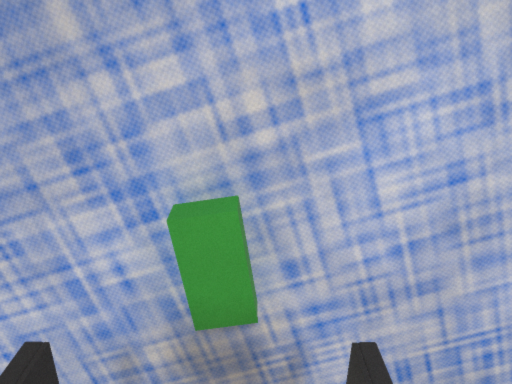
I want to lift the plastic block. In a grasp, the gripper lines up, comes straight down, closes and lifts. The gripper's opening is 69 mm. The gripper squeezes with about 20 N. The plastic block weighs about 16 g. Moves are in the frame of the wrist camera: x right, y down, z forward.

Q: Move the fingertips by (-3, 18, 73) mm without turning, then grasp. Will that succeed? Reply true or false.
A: false

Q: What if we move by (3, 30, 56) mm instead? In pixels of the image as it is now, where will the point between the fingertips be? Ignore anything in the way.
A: (230, 382)

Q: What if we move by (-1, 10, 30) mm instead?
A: (213, 361)

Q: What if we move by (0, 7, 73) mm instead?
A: (226, 310)

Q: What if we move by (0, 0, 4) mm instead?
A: (206, 366)

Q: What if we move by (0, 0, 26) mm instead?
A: (215, 334)
